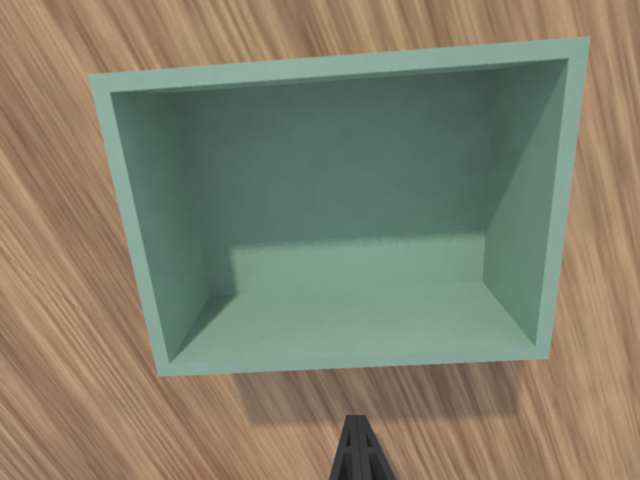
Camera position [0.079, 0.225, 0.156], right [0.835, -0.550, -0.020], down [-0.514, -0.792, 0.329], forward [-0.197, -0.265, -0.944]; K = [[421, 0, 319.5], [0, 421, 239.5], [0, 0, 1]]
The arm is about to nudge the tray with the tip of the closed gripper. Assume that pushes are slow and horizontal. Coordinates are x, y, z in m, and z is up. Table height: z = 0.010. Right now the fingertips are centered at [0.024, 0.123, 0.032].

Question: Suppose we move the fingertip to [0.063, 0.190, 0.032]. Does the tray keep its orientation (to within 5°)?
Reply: Yes

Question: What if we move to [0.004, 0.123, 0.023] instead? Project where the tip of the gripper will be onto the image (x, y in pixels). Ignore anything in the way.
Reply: [310, 430]
